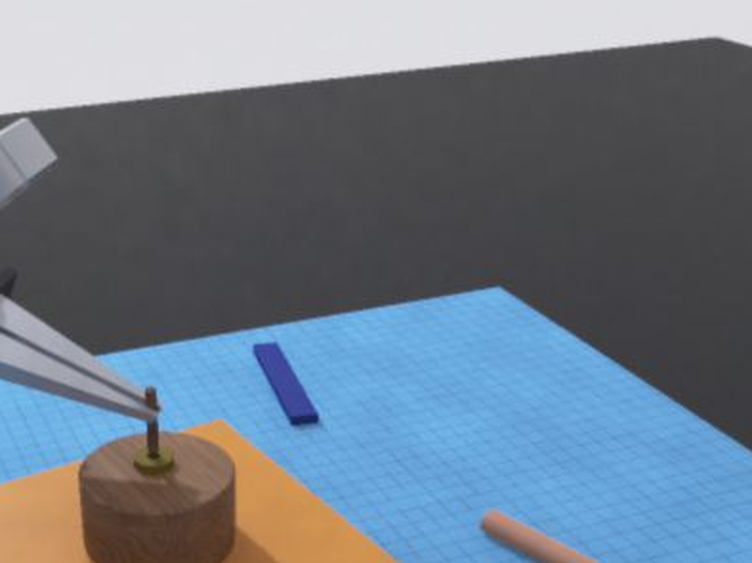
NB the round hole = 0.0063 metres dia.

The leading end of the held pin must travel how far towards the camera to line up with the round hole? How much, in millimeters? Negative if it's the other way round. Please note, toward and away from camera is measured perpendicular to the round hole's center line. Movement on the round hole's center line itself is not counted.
0.0
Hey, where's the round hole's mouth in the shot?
(153, 455)
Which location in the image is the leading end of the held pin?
(153, 450)
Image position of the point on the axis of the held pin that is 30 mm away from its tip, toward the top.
(150, 392)
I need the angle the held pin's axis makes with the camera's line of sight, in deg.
59 deg
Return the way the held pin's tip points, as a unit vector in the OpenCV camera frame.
[0.02, 0.83, 0.55]
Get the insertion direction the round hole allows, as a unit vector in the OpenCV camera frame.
[0.02, 0.83, 0.55]
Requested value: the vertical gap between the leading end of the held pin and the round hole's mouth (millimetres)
3.0 mm
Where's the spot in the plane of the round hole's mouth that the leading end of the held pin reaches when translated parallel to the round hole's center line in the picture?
(153, 455)
